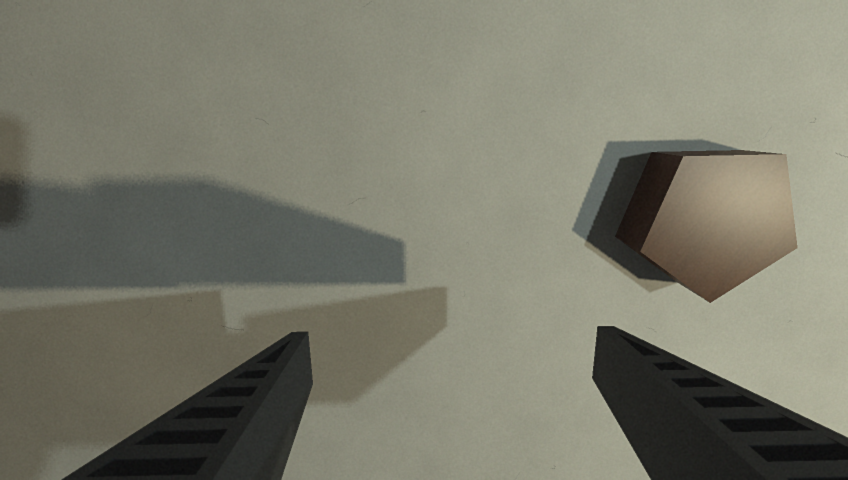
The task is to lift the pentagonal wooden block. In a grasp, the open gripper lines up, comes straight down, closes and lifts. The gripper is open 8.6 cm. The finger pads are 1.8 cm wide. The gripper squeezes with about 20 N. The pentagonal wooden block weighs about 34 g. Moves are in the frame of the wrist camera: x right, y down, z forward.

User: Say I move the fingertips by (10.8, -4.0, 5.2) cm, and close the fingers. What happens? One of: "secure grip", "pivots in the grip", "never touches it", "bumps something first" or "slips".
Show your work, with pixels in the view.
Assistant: Open fingertips: (599, 229) and (802, 225)
Their height above the table: 0.8 cm
Way in: clear.
The fingers overlap it by 1.5 cm from their tips.
Width at the pads: 6.1 cm
Once gripped, the pads press on it head-on.
Weight: about 34 g
Center of mass: (704, 218), 0.5 cm horizontally from the middle of where it's gripped
The pads can hold that.
Answer: secure grip
